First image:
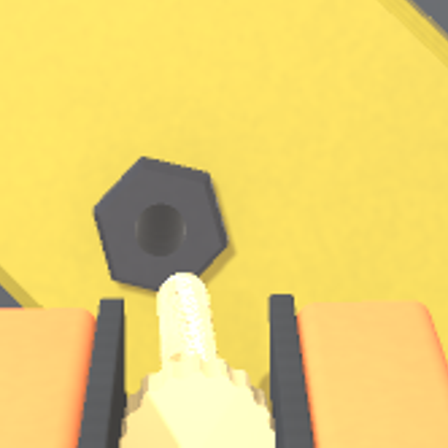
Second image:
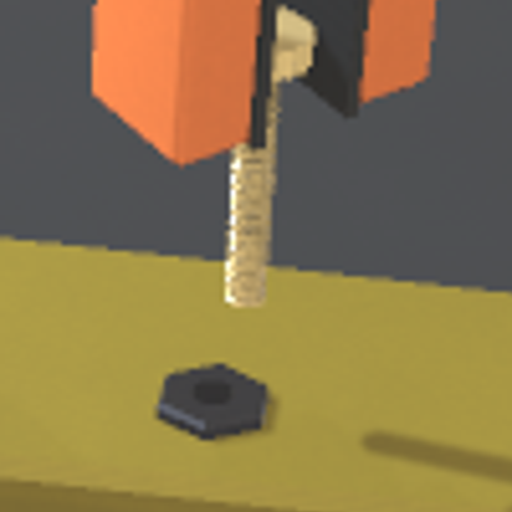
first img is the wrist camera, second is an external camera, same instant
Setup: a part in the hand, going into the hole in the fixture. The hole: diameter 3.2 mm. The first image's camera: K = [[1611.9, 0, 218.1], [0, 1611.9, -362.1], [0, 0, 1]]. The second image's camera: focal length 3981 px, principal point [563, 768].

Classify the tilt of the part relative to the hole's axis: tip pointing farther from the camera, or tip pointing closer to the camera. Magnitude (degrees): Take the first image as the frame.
0.4° farther
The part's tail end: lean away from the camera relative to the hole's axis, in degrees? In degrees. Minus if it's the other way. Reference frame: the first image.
-0.4
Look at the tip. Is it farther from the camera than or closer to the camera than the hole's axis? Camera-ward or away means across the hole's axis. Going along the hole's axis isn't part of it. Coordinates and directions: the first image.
farther
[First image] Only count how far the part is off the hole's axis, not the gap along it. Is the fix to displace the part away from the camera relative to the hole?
No
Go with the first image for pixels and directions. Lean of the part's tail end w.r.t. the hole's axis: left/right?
right
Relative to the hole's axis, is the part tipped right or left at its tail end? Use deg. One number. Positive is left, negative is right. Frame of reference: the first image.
-2.3
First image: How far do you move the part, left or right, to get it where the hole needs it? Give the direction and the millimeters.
2 mm left
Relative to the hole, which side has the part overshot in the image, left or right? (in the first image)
Right
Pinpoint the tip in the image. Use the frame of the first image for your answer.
[183, 298]
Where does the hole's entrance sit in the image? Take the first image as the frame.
[160, 230]
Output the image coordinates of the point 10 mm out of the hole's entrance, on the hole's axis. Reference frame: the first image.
[156, 280]
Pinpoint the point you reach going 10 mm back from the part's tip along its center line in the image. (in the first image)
[189, 360]
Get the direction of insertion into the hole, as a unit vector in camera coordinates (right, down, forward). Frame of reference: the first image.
[-0.01, 0.08, 1.00]
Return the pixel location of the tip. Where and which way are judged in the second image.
[244, 298]
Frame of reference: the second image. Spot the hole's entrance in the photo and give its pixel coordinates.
[213, 392]
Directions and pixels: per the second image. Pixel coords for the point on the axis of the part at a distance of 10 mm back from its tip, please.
[253, 176]
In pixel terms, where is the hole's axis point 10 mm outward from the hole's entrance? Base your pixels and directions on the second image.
[216, 277]
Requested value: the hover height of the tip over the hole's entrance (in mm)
8
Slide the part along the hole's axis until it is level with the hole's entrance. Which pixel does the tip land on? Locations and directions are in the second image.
[241, 395]
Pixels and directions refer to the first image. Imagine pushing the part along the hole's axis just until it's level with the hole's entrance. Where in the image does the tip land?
[184, 253]
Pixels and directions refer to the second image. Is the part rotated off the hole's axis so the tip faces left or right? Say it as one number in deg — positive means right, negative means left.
-1.7
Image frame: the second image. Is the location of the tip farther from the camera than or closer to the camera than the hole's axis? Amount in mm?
0 mm
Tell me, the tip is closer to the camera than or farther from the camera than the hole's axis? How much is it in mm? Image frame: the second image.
0 mm
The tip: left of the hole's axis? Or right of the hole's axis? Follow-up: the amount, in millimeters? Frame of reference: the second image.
2 mm right
